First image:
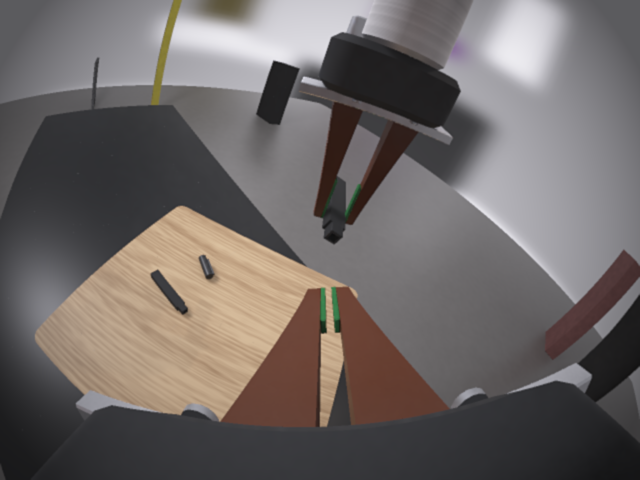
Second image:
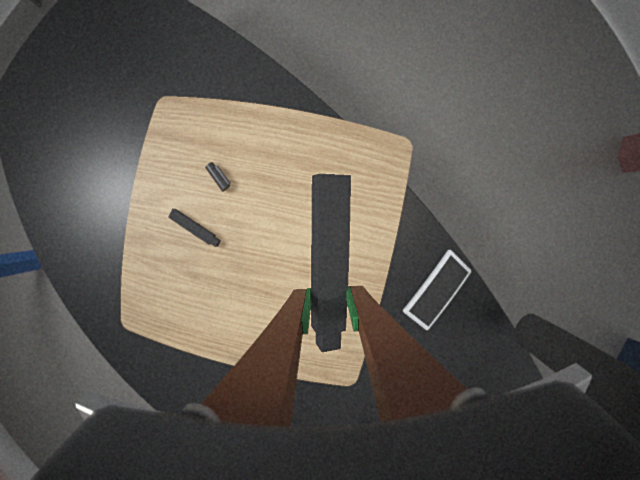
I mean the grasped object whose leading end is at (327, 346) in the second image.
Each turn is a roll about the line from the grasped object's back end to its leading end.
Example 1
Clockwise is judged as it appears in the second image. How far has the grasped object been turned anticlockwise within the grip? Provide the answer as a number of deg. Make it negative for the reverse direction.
+19.7

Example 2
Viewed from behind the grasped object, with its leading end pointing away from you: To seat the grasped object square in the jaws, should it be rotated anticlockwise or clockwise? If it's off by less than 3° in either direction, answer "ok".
Clockwise

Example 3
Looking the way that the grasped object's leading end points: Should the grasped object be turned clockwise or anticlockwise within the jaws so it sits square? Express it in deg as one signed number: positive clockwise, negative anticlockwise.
+19.7

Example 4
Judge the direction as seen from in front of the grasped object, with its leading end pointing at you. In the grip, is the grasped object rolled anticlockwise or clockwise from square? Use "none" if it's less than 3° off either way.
Clockwise
